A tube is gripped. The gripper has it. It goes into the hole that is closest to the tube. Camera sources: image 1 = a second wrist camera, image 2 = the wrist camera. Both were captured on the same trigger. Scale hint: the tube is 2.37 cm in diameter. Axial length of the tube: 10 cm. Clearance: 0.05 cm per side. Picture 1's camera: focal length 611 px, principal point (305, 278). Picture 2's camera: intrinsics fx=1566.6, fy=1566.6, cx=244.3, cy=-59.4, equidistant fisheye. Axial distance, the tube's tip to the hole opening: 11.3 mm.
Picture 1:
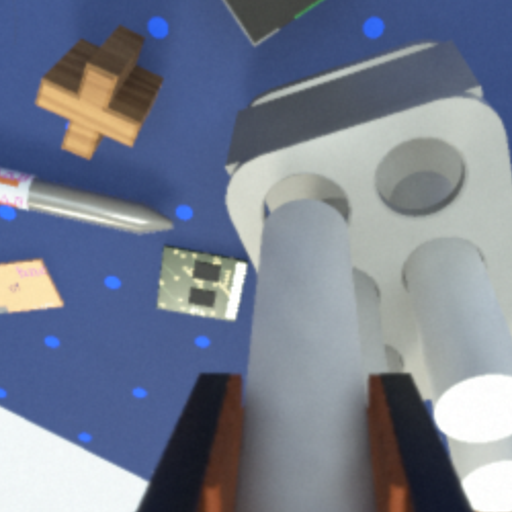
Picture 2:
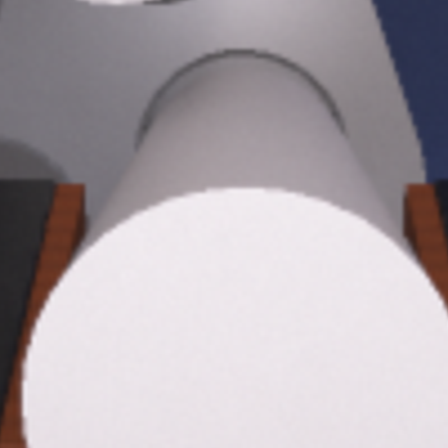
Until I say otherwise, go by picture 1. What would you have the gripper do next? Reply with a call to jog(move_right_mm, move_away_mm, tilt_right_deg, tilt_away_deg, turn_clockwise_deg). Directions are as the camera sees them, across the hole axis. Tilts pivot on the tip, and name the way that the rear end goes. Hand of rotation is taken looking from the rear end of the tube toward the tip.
jog(0.4, 0.2, 0, 0, 0)
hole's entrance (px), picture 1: (306, 213)
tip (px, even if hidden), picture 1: (305, 234)
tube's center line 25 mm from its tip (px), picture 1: (305, 292)
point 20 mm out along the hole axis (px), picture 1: (306, 253)
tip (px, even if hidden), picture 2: (244, 169)
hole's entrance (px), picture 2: (241, 156)
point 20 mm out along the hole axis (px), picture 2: (241, 177)
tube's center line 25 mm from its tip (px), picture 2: (244, 200)
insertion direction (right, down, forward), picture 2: [0.00, 0.02, 1.00]
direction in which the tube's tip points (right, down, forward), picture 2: [0.00, 0.02, 1.00]
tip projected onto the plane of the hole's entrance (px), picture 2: (244, 157)
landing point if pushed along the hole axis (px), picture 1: (305, 213)
